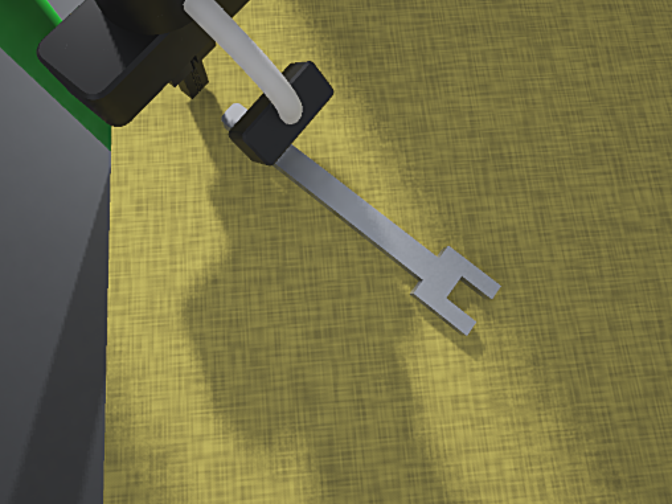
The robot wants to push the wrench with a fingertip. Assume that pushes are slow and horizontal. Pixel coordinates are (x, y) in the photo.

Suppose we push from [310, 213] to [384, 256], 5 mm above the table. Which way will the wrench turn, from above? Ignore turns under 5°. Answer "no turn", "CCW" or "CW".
no turn
